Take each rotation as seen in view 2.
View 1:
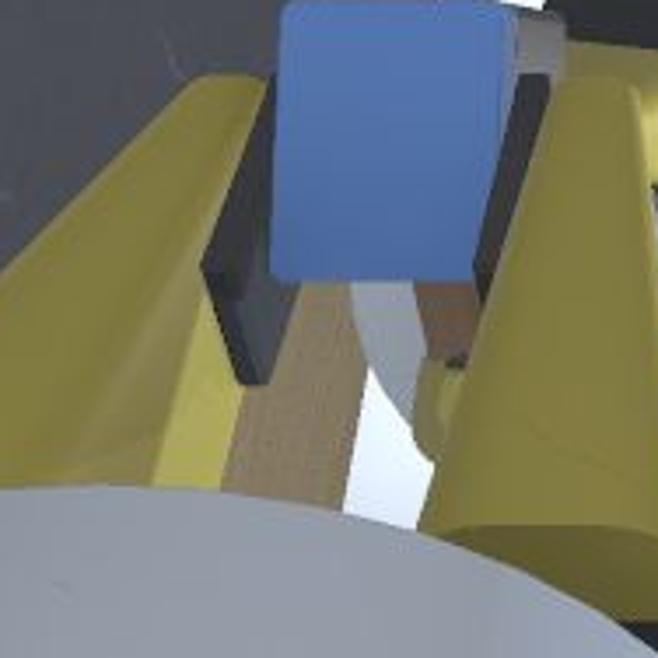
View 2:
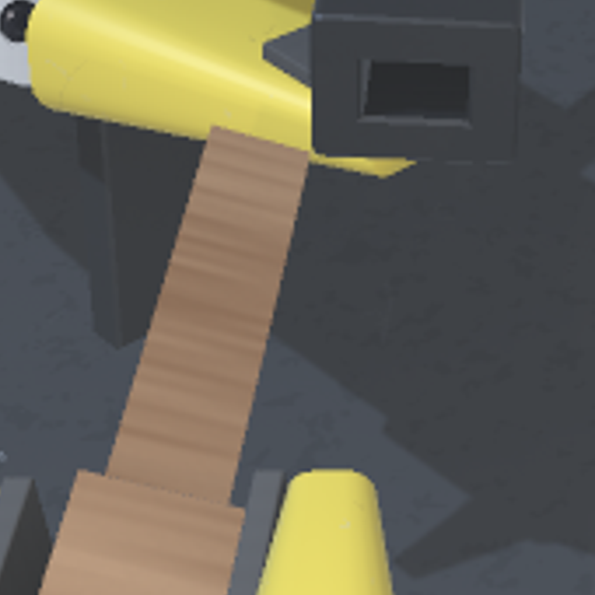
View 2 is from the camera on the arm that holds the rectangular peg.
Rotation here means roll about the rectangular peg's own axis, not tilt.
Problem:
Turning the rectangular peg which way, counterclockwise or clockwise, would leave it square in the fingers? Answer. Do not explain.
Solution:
Counterclockwise

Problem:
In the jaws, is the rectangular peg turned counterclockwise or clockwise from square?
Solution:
Clockwise

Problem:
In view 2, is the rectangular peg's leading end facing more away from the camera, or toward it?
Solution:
Away
